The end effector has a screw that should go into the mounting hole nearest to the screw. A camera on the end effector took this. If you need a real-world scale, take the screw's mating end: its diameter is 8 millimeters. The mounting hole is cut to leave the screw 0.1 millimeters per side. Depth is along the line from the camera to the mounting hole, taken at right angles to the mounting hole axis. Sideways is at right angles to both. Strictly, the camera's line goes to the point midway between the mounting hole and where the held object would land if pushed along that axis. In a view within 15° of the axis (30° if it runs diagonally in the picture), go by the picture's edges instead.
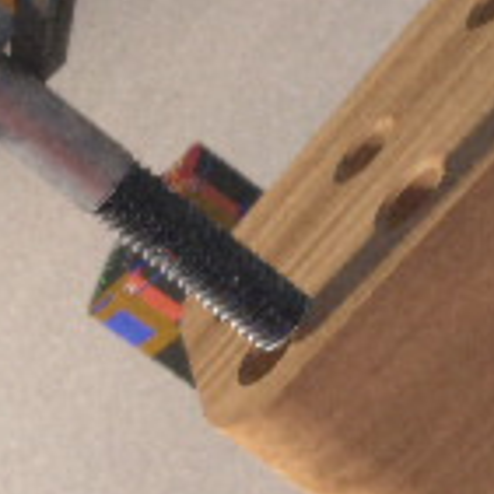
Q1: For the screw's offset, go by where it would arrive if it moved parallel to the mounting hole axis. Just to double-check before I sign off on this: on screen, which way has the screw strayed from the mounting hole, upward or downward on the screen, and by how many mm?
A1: Upward, 3.6 mm
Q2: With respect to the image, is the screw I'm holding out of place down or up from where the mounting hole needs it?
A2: up
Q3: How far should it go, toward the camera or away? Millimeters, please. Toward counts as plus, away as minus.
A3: -3.6 mm
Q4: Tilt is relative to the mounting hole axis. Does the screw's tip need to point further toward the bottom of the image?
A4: No
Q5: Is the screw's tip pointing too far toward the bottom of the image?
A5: Yes
